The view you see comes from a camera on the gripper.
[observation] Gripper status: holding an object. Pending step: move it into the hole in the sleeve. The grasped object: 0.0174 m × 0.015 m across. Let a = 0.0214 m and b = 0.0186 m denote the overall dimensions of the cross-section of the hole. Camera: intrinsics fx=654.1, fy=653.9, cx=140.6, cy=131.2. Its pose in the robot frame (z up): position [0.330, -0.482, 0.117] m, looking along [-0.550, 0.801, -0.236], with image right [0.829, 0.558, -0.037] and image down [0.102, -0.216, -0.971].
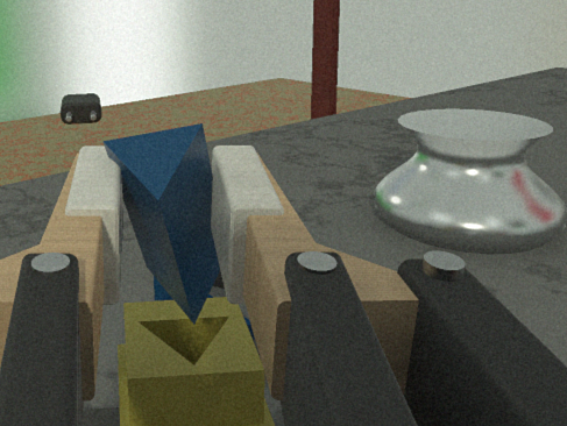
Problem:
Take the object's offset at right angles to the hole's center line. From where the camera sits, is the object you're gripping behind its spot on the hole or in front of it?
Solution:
In front
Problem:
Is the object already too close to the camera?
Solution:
Yes
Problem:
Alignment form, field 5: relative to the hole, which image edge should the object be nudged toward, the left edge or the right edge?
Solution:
Left edge
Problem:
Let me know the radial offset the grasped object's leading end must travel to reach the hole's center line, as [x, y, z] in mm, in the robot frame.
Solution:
[-3.9, 5.3, 0.0]
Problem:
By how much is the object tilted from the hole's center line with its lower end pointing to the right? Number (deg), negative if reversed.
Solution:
7.9
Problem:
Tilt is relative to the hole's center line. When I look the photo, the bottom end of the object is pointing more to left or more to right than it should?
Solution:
right
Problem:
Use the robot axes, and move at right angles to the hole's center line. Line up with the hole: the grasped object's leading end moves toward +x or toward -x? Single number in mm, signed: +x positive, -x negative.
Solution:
-4
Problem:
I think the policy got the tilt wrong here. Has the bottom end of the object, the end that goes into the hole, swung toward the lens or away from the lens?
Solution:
away
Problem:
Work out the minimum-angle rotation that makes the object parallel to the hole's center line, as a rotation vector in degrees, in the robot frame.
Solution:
[-31, -9, 0]
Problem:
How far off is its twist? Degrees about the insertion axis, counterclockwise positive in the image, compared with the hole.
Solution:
-3.9
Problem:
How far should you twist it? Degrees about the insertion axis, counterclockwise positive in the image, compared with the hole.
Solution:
+3.9
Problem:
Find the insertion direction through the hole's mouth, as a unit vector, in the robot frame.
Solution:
[0.00, 0.00, -1.00]
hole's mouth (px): (187,333)
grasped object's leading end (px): (189,280)
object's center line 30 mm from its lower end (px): (163,188)
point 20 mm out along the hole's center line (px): (185,249)
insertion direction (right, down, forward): [0.04, 0.97, 0.24]
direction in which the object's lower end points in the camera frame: [0.20, 0.70, 0.69]
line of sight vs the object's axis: 32.9°
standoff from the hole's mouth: 16 mm
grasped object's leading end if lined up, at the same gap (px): (185,267)
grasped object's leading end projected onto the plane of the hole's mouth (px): (190,349)
